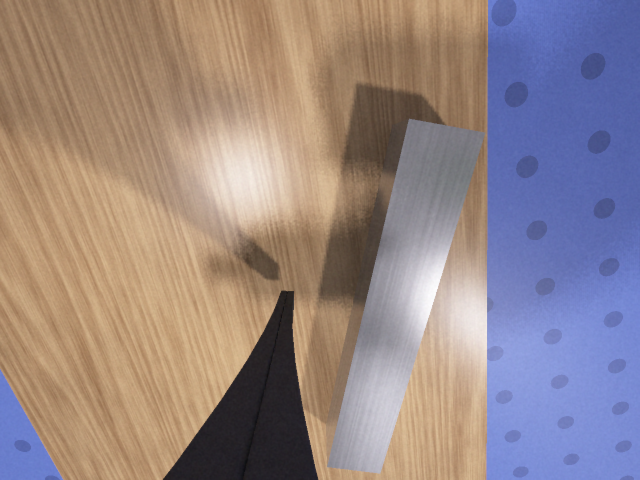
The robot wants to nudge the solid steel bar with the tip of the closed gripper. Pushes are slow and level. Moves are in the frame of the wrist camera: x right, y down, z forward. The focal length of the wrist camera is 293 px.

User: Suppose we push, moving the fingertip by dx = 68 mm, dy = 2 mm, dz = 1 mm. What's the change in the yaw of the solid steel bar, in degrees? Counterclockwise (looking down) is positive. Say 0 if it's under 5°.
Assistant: -33

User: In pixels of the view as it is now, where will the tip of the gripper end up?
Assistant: [474, 303]

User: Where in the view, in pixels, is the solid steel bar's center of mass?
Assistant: [385, 315]

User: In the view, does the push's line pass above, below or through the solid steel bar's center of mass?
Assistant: Above it

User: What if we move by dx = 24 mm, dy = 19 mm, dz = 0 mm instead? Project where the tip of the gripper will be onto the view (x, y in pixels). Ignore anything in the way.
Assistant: [353, 351]

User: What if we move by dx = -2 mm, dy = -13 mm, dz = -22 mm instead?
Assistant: [273, 269]

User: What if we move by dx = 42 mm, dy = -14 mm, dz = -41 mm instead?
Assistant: [456, 271]
